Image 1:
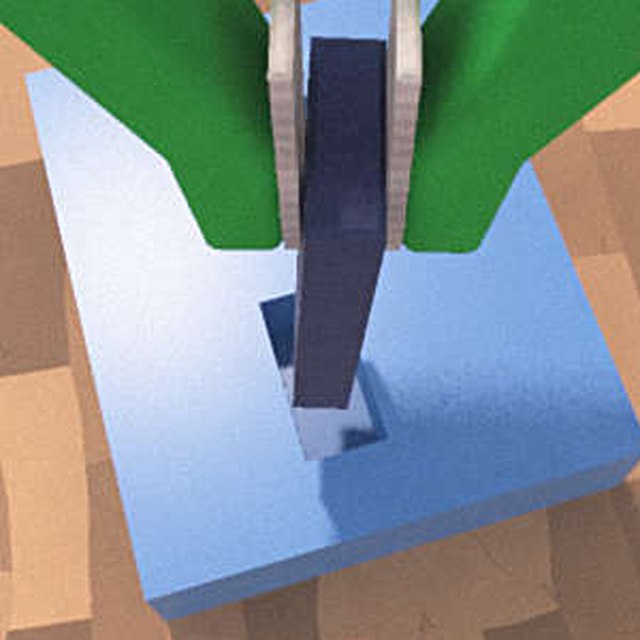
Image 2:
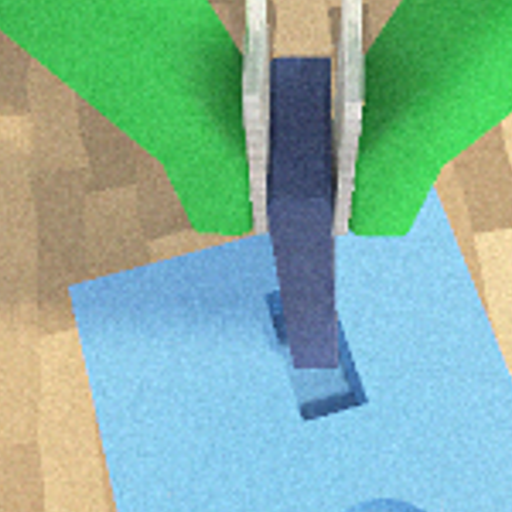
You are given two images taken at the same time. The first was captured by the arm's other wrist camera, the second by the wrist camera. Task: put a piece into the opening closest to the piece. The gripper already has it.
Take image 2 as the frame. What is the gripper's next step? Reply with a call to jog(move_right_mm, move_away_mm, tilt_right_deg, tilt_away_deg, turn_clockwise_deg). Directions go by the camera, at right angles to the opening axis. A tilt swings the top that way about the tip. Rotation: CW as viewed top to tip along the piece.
jog(0.2, -1.0, 3, -2, -18)
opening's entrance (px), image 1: (321, 369)
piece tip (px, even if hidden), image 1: (321, 335)
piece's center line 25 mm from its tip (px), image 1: (329, 269)
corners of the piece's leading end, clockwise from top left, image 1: (302, 268), (343, 270), (341, 404), (298, 403)
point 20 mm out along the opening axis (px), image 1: (320, 322)
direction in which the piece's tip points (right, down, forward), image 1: [-0.03, 0.38, 0.93]
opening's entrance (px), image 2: (314, 347)
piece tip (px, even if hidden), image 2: (315, 311)
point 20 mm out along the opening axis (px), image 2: (316, 312)
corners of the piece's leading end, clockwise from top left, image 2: (299, 260), (332, 260), (332, 365), (298, 365)
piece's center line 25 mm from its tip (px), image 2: (310, 251)
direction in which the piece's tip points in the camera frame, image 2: [0.07, 0.44, 0.90]
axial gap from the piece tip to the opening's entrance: 17.4 mm
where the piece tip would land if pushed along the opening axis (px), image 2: (313, 342)
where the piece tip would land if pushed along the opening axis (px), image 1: (322, 375)
